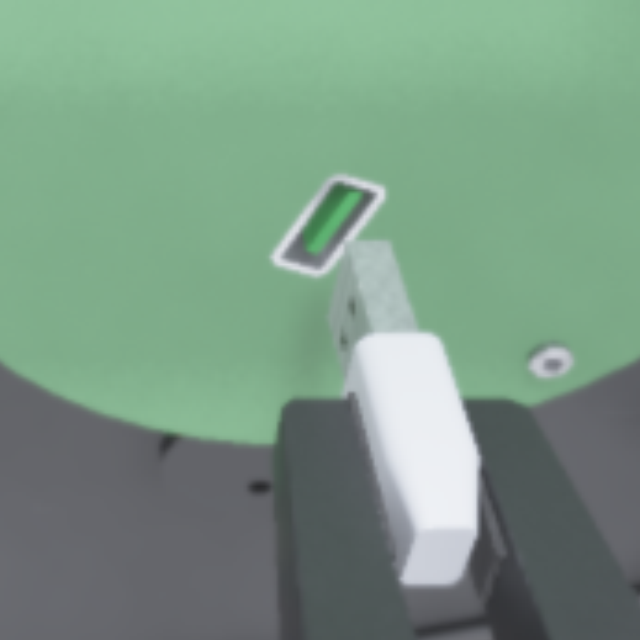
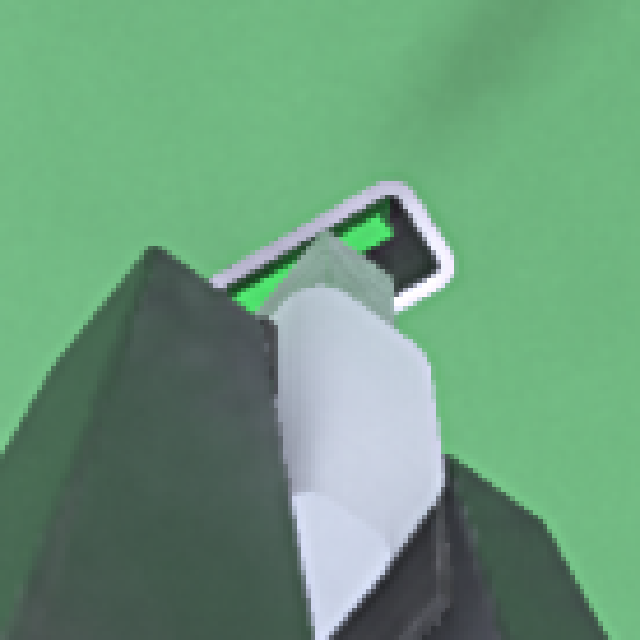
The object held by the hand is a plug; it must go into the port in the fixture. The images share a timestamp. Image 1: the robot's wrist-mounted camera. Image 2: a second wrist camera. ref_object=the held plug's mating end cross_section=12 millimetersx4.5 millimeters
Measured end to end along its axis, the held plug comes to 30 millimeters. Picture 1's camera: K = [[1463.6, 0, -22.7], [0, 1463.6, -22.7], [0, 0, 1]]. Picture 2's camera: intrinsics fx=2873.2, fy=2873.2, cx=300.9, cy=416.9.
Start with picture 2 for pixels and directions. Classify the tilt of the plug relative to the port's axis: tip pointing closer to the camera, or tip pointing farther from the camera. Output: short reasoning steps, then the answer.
If it were straight, the plug would be seen about 22° from end-on
It's seen about 20° from end-on
Its back end leans 22 - 20 = 2° closer to the camera, so its tip points farther from the camera
So: farther
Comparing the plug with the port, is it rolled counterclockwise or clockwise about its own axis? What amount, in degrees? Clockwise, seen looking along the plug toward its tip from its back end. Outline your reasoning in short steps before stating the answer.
Across its tip, its midline runs from (251, 315) to (321, 367)
Matched to the port, that would run from (263, 305) to (309, 377)
So it's rolled about 21° counterclockwise
So: 21 degrees counterclockwise
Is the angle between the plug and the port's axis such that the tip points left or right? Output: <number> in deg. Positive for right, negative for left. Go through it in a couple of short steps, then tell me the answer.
Tip at (286, 341)
10 mm back along its center line: (286, 413)
If it were straight, that would be at (285, 421)
The difference has a component of 0.5 px right
At about 21.06 px/mm, that's 0.5 / 21.06 = 0.0 mm
Its back end leans asin(0.0 / 10) = 0° that way
So: 0
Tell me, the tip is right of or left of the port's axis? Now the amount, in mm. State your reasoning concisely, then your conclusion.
Tip at (286, 341), port at (316, 287)
Gap along the axis ≈ 8.0 mm
Pushed straight in, it lands at (287, 284)
Its miss has a component of 28.9 px left
Scale that way ≈ 18.77 px/mm
Offset = 28.9 / 18.77 = 1.5 mm
So: 1.5 mm left
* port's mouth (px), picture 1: (327, 226)
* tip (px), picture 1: (357, 278)
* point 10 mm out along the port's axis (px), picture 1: (347, 298)
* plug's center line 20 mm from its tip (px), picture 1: (407, 450)
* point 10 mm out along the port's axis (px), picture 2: (317, 360)
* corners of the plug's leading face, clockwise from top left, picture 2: (324, 226), (395, 278), (250, 453), (180, 403)
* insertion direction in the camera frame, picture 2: [0.00, -0.40, 0.91]
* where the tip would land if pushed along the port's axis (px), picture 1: (341, 221)
